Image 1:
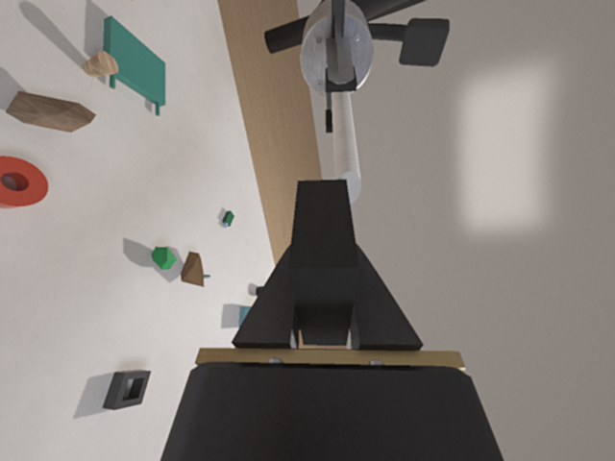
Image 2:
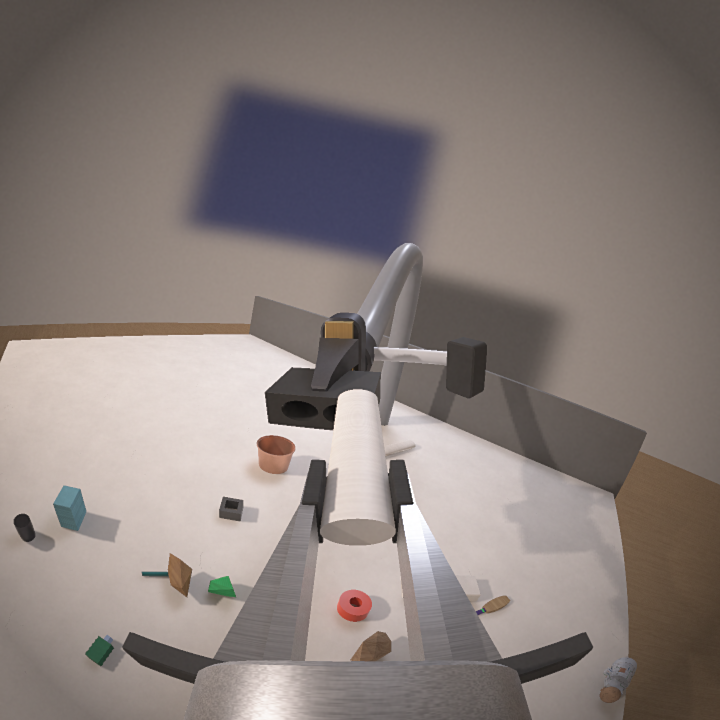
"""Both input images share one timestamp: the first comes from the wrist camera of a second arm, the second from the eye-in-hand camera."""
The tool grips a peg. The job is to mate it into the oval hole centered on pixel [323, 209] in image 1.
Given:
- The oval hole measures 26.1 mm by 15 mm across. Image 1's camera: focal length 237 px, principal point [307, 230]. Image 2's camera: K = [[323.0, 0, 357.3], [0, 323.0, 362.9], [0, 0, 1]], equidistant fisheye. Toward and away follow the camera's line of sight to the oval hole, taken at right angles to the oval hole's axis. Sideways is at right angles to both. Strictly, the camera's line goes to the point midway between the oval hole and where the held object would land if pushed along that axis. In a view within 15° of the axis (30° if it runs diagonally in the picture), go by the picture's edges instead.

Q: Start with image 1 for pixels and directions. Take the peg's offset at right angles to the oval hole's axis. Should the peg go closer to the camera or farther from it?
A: Farther
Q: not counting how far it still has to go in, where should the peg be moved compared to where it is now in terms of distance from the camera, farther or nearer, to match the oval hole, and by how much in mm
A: farther, 9.3 mm
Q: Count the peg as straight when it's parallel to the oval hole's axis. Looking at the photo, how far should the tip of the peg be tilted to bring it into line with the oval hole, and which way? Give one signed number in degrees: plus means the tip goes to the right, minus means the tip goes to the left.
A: 2°
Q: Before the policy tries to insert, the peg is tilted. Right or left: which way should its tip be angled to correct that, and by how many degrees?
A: Right, 2 degrees
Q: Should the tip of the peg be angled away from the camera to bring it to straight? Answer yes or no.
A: no
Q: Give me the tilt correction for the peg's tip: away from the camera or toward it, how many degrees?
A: Toward the camera, 9°
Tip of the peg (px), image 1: [348, 189]
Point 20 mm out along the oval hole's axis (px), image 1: [322, 187]
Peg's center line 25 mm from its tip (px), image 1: [345, 158]
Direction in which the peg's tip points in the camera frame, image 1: [-0.04, 0.82, -0.57]
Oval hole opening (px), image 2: [342, 414]
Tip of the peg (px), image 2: [357, 399]
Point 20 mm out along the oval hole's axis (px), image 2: [335, 430]
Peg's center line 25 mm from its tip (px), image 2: [357, 417]
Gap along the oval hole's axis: 3.2 mm
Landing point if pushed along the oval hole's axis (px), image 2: [358, 397]
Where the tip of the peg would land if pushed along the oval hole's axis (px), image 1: [348, 193]
